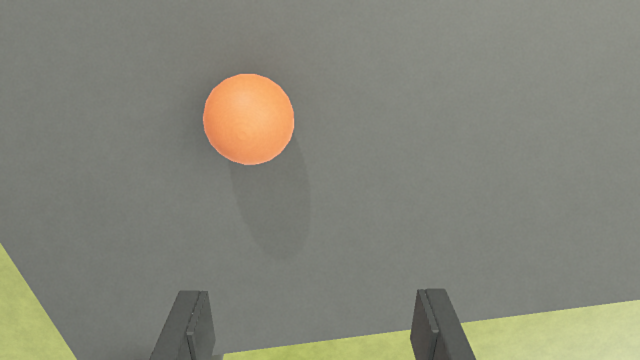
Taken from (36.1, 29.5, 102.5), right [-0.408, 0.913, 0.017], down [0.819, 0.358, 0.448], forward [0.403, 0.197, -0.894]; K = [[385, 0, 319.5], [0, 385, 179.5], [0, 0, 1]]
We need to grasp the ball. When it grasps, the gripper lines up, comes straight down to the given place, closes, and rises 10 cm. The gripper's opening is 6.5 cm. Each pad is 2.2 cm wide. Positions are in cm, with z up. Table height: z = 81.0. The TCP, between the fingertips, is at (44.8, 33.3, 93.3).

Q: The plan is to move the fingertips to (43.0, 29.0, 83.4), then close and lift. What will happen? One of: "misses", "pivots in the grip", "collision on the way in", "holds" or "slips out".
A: holds

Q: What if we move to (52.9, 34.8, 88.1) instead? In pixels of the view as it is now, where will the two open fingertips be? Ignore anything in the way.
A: (216, 352) and (337, 351)

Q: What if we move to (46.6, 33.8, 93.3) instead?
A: (209, 356) and (397, 354)

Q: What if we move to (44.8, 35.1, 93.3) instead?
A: (262, 330) and (457, 329)

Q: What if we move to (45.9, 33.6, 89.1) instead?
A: (232, 261) and (382, 260)

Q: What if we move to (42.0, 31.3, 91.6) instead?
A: (188, 198) and (389, 197)
